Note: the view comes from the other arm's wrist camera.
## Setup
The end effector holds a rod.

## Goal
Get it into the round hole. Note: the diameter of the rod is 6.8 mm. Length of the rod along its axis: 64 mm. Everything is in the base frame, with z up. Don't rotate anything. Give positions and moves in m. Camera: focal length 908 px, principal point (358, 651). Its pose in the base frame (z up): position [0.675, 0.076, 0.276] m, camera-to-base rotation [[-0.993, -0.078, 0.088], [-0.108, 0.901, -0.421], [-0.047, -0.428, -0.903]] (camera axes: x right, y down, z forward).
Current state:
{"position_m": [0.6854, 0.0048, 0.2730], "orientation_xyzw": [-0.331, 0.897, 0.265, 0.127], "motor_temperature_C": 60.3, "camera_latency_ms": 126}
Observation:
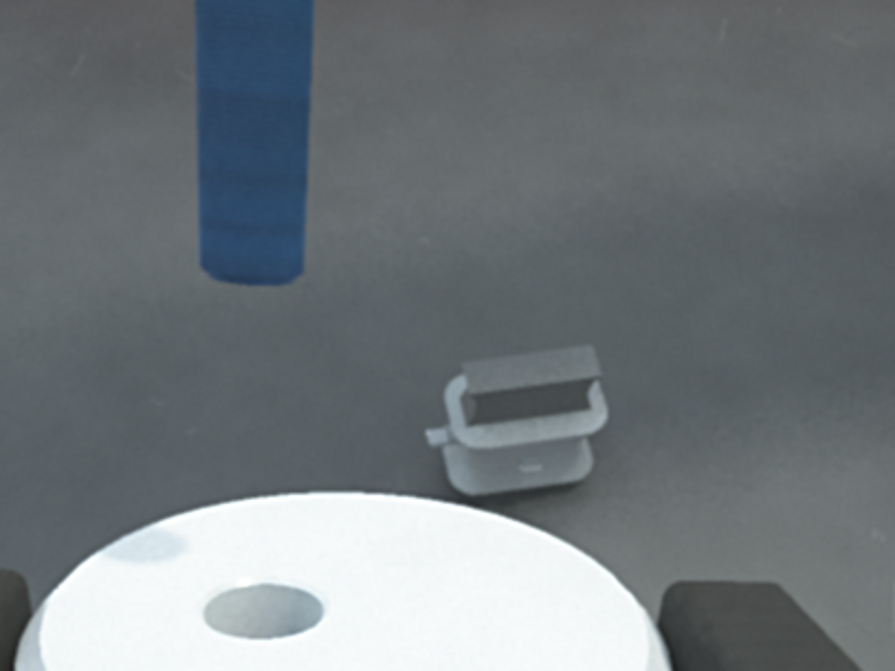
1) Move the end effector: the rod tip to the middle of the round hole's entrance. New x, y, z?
[0.6847, 0.0198, 0.2562]

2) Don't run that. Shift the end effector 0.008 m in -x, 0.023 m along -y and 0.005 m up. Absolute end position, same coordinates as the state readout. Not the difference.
[0.6774, -0.0182, 0.2780]
